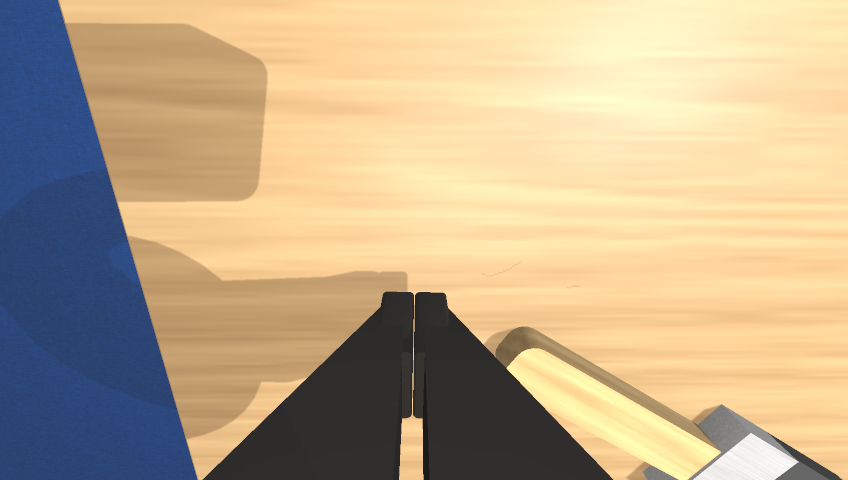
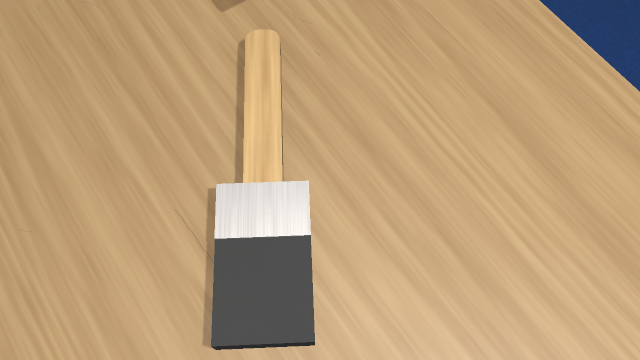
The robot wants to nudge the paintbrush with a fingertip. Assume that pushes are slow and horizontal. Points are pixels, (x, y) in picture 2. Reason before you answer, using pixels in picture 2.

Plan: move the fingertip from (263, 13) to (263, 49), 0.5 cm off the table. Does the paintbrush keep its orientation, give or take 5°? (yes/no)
Center of mass: (263, 197)
The line of the push goes through the center of mass.
That leaves almost no lever to turn it.
Answer: yes
